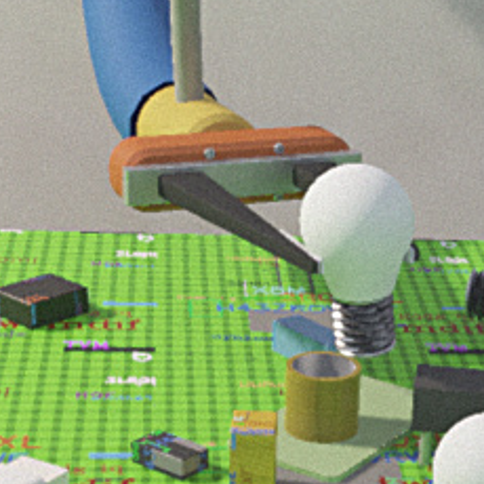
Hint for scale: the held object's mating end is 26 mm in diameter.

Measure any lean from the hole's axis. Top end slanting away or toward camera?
toward

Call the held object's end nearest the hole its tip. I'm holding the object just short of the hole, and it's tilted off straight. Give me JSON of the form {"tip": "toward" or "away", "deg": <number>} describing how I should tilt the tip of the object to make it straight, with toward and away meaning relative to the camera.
{"tip": "toward", "deg": 3}
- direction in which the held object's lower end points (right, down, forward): [0.02, 0.86, 0.51]
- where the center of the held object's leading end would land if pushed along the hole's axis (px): [364, 370]
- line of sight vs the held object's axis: 65°
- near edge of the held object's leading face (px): [365, 358]
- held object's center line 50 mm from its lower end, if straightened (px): [371, 231]
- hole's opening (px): [323, 365]
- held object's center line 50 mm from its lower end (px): [358, 233]
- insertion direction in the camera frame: [-0.08, 0.88, 0.46]

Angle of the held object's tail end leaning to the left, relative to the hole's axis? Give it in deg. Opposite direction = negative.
6
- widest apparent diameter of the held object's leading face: 56 px
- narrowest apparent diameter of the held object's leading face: 24 px

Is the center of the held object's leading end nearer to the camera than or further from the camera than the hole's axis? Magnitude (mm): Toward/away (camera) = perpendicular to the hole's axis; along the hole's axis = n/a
Can't tell exactly from this view: somewhere between 6.0 mm nearer and 4.0 mm further. I'd look again from closer, or from another side.
